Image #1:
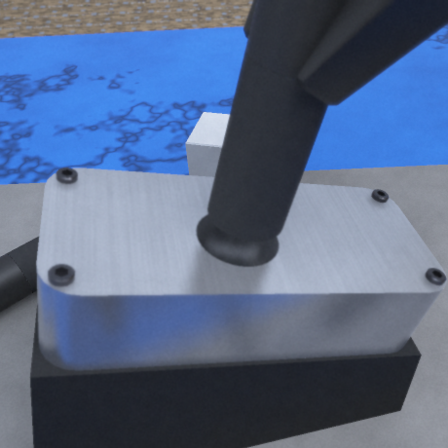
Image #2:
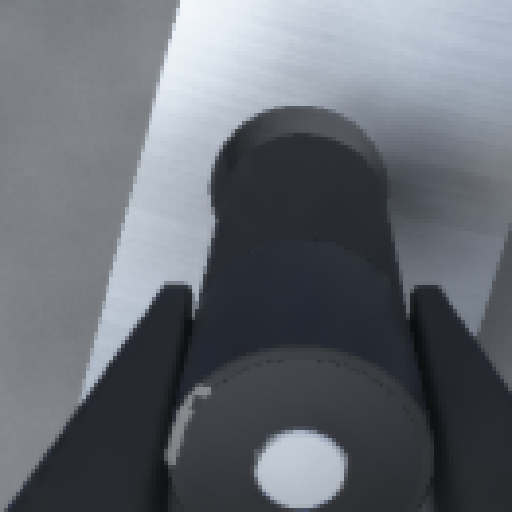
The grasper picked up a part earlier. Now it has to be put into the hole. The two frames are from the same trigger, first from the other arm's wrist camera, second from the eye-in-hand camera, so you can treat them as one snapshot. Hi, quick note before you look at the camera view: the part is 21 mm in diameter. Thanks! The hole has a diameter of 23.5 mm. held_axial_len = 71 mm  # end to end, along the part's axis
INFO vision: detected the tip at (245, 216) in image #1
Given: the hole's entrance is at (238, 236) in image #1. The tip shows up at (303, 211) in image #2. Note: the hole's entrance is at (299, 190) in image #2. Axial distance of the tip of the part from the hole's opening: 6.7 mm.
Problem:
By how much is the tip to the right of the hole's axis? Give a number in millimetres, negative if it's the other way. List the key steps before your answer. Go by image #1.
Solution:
Tip at (245, 216), hole at (238, 236)
Gap along the axis ≈ 6.7 mm
Pushed straight in, it lands at (239, 235)
Its miss has a component of 1.3 px to the right
Scale that way ≈ 3.62 px/mm
Offset = 1.3 / 3.62 = 0.4 mm
Final answer: 0.4
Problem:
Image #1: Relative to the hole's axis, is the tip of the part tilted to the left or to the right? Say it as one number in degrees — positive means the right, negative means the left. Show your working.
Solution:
Tip at (245, 216)
50 mm back along its center line: (302, 30)
If it were straight, that would be at (302, 30)
The difference has a component of 0.3 px to the right
At about 4.82 px/mm, that's 0.3 / 4.82 = 0.1 mm
Its tail end leans asin(0.1 / 50) = 0° that way
Final answer: 0
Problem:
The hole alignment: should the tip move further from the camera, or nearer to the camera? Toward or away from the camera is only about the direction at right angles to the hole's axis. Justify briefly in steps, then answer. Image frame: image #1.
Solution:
Image #1: tip at (245, 216), hole at (238, 236)
Image #2: tip at (303, 211), hole at (299, 190)
Let g be the gap along the axis, d the offset away from image #1's camera, and s the offset to the right in image #1
s ≈ 0.4 mm
In image #1 it looks 5.8 mm out along the axis: 0.78 g + 0.62 d = 5.8
In image #2 it looks 0.5 mm across the axis (right is positive): 0.8 d - 0.6 s = 0.5
Solving: g = 6.7 mm, d = 0.9 mm
Final answer: nearer
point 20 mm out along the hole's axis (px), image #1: (256, 177)
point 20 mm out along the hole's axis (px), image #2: (298, 237)
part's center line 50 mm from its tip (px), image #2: (301, 367)
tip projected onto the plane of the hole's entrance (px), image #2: (303, 196)
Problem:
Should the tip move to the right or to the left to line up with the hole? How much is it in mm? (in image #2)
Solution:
left, 0.5 mm
